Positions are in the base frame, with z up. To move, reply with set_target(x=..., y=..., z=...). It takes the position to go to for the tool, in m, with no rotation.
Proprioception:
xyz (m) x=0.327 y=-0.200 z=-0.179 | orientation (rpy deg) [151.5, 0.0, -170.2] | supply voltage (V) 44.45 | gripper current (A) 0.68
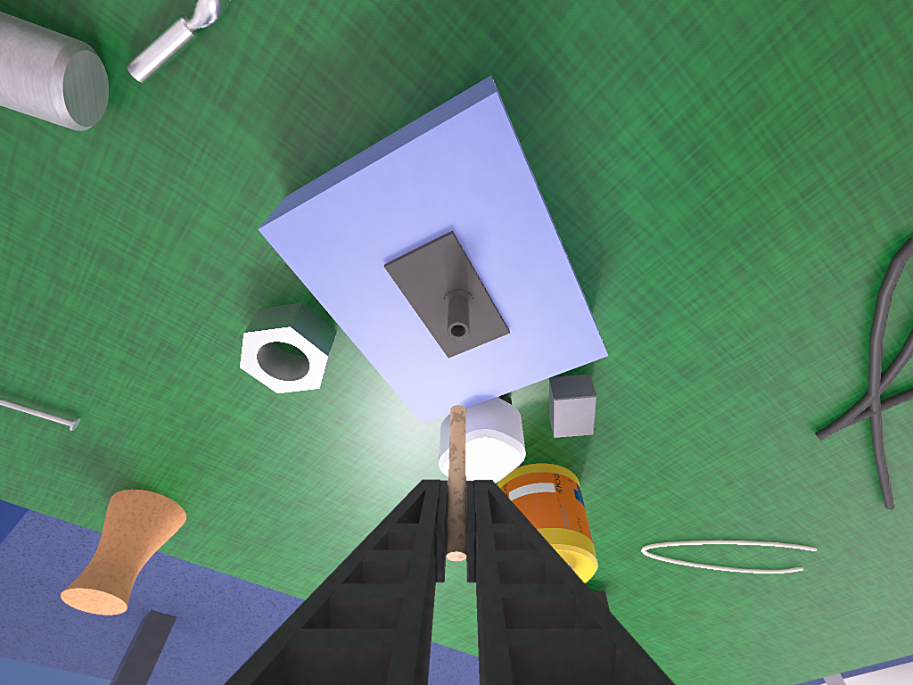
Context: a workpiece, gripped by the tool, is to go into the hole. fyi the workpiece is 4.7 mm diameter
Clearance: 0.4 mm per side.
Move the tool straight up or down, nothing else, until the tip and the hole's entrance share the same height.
set_target(x=0.327, y=-0.200, z=-0.217)

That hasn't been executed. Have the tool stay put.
set_target(x=0.327, y=-0.200, z=-0.179)
